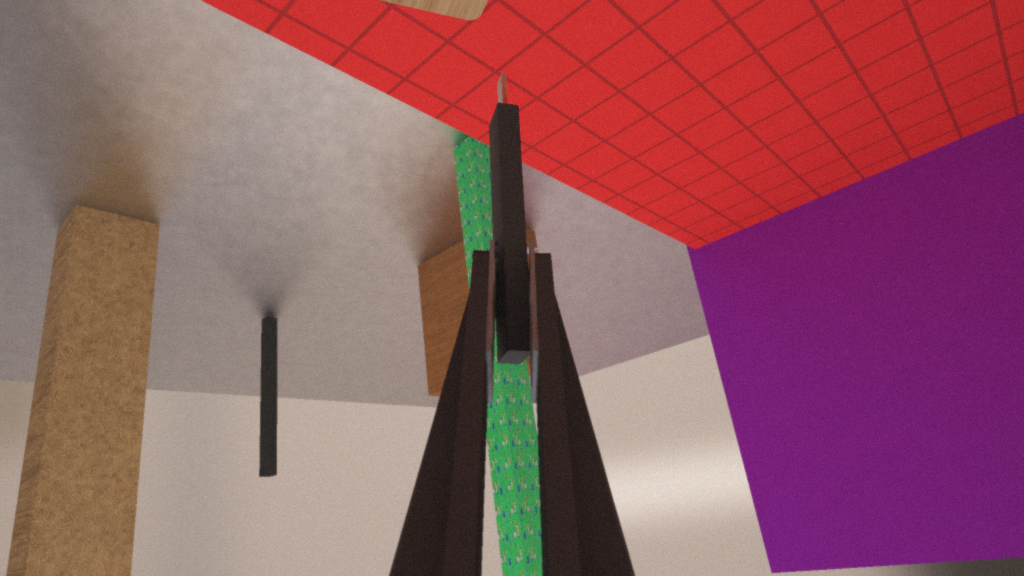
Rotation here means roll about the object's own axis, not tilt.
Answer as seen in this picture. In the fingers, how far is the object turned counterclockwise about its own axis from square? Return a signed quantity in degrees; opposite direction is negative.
-14
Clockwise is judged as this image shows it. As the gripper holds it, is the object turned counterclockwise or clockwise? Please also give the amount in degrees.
Clockwise, 14°
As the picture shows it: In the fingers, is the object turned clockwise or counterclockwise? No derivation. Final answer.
Clockwise
